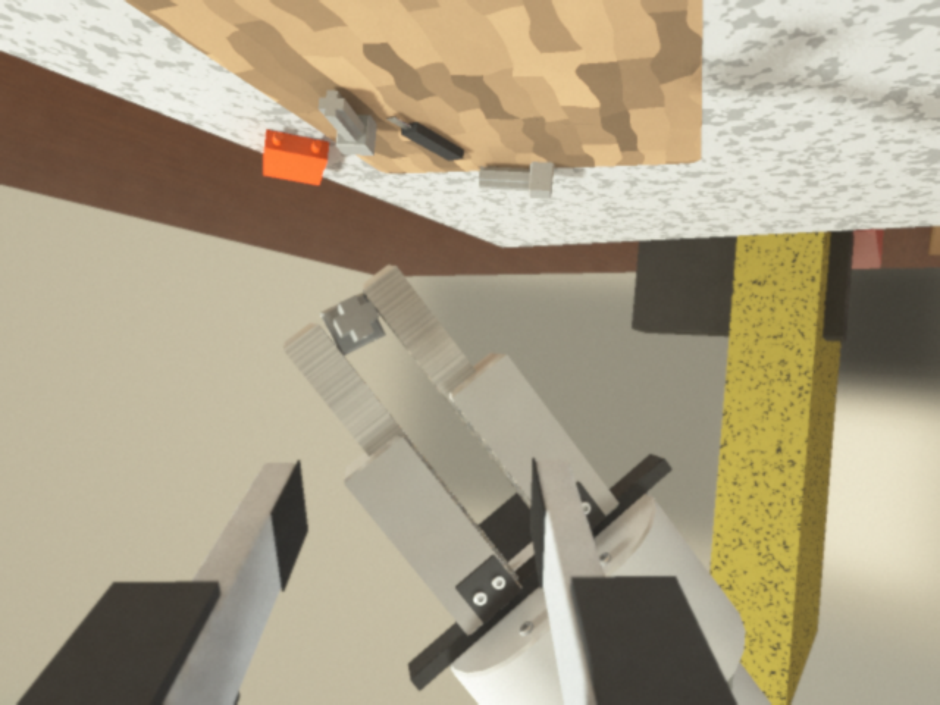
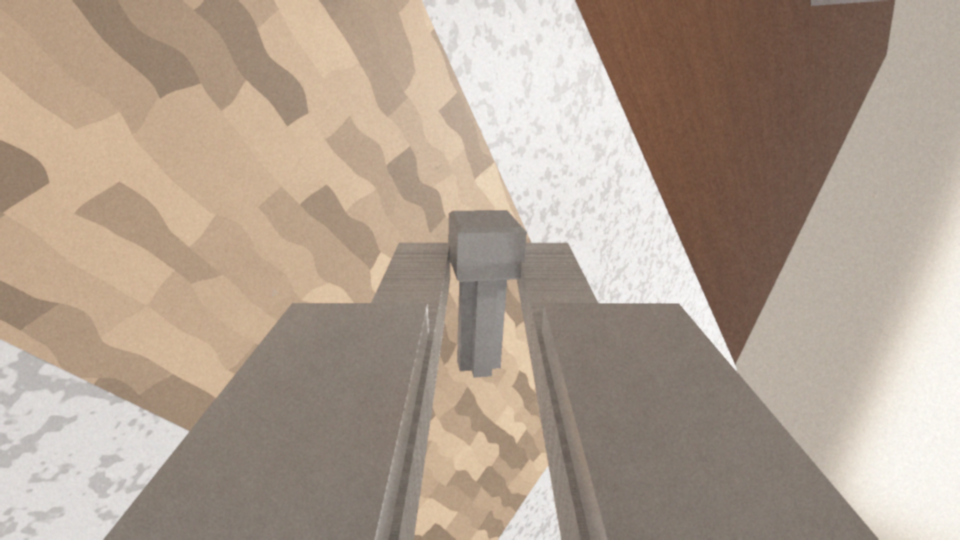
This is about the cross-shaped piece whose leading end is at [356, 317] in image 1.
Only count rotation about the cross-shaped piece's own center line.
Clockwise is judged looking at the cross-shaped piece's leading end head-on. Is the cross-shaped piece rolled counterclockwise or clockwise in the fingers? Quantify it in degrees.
clockwise, 11.1°
